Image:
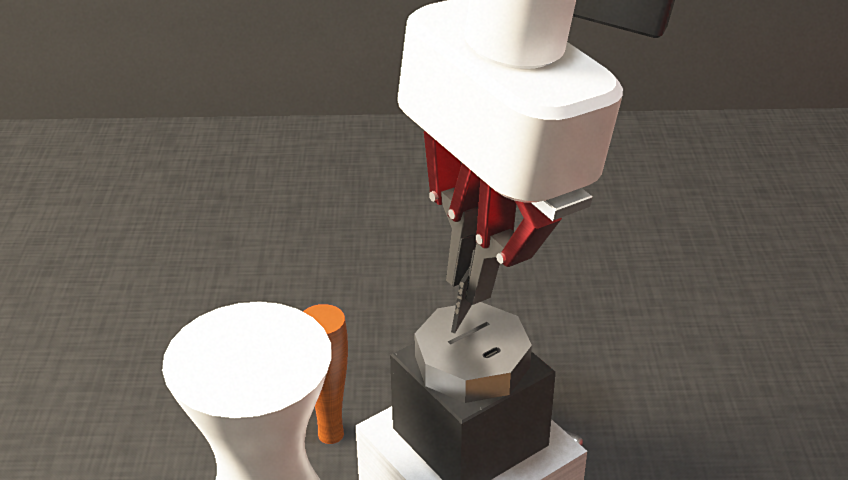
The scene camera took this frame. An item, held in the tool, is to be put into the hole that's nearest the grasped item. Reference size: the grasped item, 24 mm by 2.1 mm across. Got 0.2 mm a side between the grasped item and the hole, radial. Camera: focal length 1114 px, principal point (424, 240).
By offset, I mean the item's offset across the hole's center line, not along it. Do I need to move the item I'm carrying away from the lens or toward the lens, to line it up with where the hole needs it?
I need to move it toward the lens.
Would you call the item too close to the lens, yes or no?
No
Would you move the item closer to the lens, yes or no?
Yes
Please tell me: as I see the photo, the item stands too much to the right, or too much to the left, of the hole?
Too much to the left
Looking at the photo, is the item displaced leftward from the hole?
Yes
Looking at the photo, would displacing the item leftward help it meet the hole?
No
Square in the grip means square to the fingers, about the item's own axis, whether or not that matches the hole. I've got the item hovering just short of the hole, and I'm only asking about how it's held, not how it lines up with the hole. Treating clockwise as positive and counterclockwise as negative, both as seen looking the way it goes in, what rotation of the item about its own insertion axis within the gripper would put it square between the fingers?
31.8°
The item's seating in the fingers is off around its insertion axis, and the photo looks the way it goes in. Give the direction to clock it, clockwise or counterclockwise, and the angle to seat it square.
clockwise, 31.8°
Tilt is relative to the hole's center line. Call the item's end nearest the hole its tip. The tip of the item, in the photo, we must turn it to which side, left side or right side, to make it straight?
right
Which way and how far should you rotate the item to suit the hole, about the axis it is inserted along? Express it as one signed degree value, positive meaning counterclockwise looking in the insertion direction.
-31.3°
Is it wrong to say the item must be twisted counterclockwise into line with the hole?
Yes
